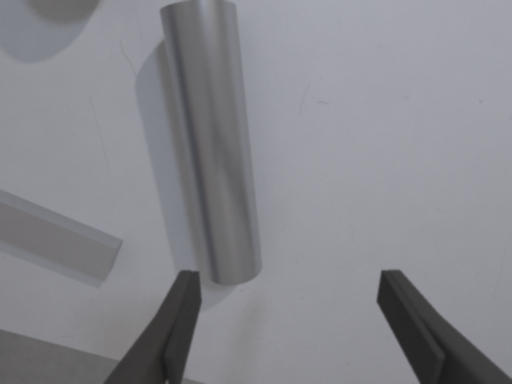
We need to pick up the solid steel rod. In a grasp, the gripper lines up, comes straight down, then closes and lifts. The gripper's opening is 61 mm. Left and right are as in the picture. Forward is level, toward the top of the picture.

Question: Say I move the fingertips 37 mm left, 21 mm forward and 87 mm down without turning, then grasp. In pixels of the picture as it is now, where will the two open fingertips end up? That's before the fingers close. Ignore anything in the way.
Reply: (163, 162) and (266, 161)

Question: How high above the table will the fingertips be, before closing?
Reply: 37 mm

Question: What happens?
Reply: It slips out of the fingers as they lift.

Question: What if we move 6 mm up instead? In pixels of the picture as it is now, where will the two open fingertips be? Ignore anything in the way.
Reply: (197, 296) and (385, 296)

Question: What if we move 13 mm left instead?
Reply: (163, 285) and (340, 285)
